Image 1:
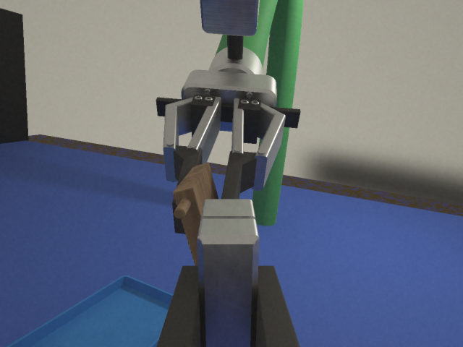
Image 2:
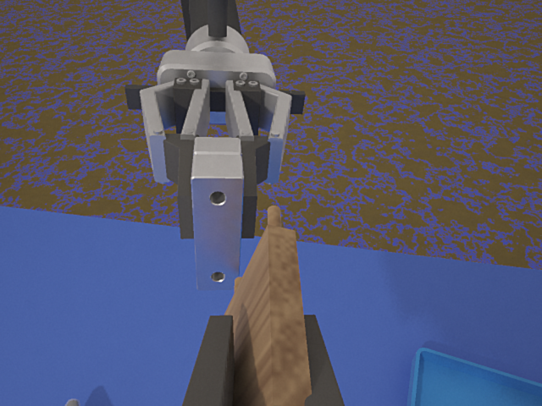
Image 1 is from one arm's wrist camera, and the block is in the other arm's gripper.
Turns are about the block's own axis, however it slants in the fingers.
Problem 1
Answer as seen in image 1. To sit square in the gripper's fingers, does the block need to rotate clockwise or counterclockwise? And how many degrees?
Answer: 19° clockwise

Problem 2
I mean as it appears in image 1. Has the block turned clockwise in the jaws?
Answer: No
